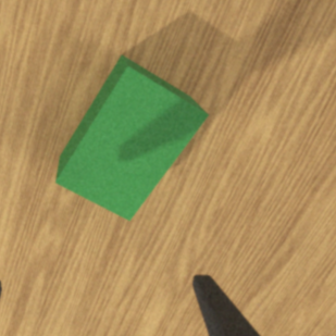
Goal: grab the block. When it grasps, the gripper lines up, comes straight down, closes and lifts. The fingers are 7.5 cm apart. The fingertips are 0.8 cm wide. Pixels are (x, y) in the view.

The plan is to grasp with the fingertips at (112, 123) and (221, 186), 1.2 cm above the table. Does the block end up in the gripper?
No.
